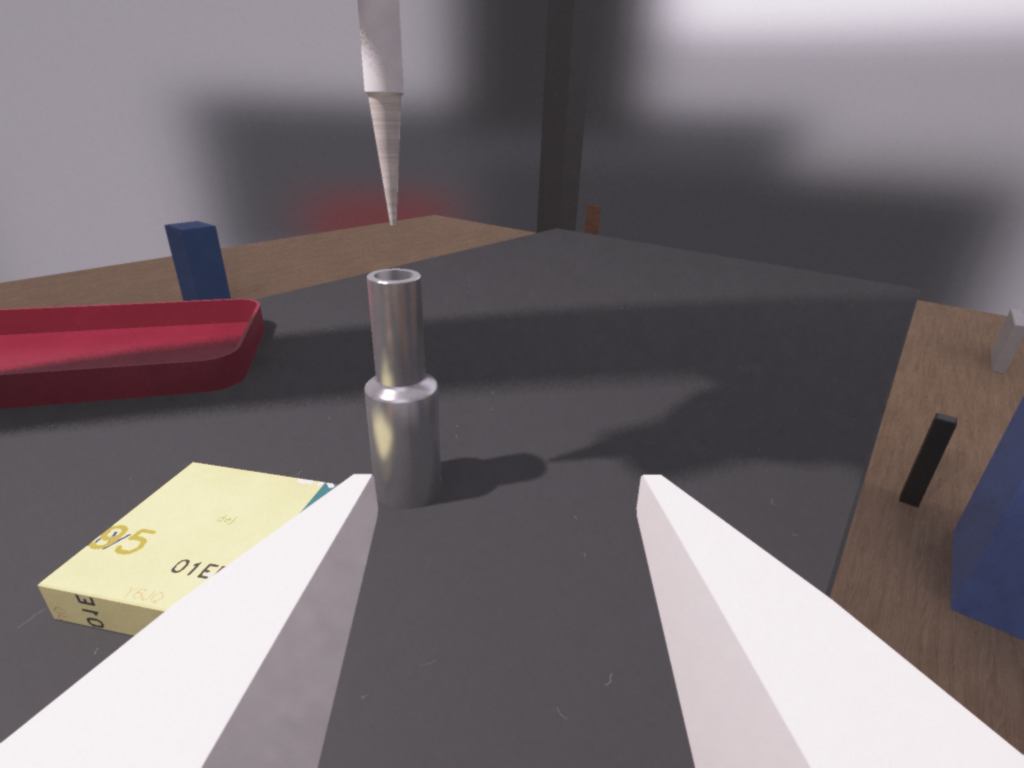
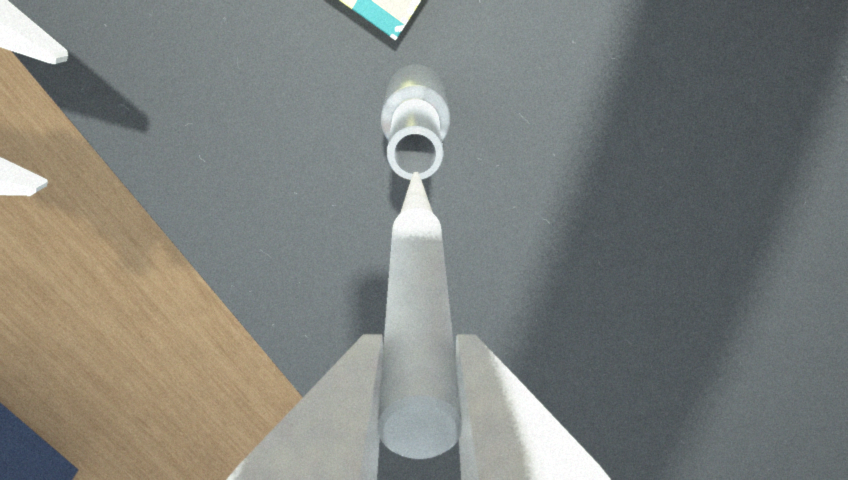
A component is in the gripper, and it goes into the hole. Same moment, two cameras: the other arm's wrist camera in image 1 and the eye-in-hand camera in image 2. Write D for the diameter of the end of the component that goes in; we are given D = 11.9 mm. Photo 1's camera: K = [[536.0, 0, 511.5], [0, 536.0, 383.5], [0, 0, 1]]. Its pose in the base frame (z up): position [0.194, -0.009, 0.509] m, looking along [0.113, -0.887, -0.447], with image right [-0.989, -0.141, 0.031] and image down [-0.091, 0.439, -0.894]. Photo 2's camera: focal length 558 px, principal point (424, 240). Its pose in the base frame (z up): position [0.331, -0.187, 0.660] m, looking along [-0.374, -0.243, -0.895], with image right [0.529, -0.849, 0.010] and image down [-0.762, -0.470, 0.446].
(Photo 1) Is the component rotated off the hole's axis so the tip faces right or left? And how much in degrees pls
0 degrees
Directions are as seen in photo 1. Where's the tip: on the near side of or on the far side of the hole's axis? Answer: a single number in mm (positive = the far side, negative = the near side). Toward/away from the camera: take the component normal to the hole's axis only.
+0.6
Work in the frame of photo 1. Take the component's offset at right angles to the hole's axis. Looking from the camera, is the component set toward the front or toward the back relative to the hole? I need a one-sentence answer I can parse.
It is set toward the back.
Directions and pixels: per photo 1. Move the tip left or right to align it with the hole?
left
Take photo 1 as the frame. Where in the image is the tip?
(393, 224)
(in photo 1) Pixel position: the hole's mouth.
(394, 275)
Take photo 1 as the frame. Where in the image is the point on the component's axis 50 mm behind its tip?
(383, 83)
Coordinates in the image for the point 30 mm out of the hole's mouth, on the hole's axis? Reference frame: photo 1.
(388, 200)
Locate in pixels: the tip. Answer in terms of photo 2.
(415, 174)
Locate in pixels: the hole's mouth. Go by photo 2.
(415, 154)
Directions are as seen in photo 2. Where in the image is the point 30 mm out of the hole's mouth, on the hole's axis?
(414, 180)
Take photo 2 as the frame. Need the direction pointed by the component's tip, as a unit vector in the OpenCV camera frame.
[-0.02, -0.45, 0.89]
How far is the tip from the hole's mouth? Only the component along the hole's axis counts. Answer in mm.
20.6 mm
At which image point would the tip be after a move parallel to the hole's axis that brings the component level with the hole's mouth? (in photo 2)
(416, 157)
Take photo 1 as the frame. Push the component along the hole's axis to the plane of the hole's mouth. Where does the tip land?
(396, 274)
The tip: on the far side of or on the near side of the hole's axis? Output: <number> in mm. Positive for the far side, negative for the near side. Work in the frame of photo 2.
+1.2
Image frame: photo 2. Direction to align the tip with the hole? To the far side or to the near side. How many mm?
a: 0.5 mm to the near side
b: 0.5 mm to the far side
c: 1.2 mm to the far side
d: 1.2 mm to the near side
d
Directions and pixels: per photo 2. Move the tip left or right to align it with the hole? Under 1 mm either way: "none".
none
